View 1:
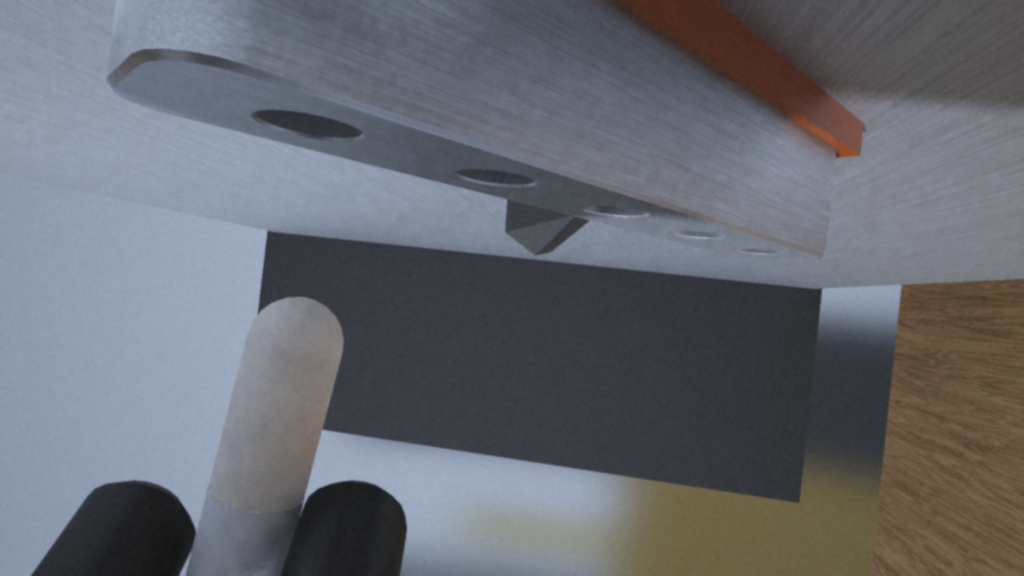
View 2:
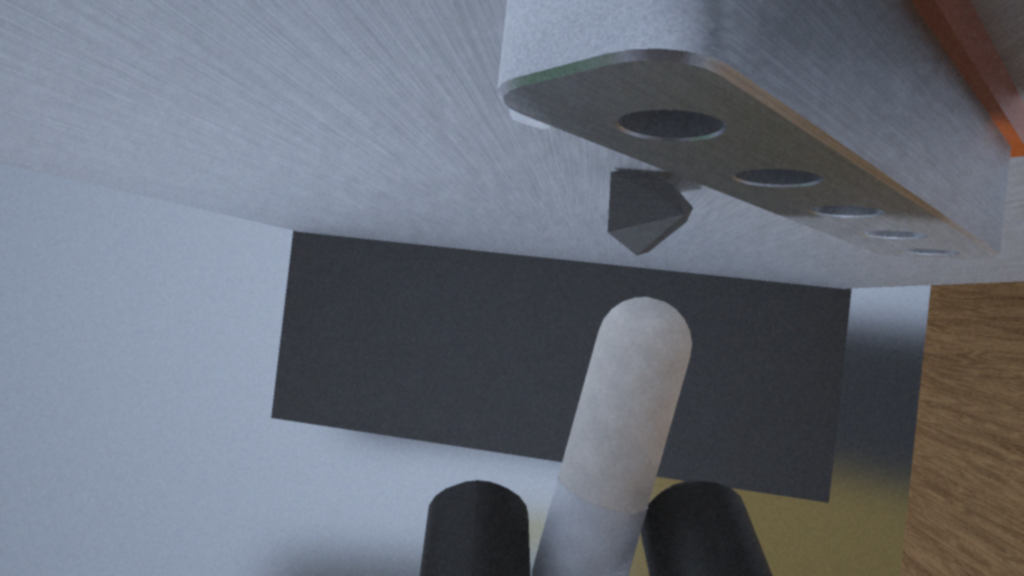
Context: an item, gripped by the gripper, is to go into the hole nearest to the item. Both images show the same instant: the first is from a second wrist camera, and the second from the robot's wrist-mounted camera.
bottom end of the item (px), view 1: (307, 299)
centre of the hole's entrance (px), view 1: (309, 126)
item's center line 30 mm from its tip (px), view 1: (251, 516)
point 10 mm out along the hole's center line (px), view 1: (300, 204)
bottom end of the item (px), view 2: (656, 299)
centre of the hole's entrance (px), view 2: (669, 126)
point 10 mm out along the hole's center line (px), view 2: (660, 204)
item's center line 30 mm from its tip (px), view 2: (595, 516)
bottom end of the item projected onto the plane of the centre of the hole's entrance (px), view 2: (674, 133)
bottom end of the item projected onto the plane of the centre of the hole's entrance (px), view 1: (326, 133)

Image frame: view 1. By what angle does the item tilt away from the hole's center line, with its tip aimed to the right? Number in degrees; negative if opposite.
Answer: 7

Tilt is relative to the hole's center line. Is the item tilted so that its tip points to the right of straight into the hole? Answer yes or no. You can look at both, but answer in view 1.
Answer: yes

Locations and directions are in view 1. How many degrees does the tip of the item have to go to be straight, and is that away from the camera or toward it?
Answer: 6°, away from the camera

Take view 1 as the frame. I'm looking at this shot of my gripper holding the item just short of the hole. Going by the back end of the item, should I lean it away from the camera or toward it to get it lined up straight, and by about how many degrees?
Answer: Toward the camera, 6°

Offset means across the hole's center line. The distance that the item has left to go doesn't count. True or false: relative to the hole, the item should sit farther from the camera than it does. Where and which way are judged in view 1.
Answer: False

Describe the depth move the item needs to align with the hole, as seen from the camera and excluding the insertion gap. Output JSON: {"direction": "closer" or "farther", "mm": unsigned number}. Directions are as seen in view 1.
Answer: {"direction": "closer", "mm": 2.2}
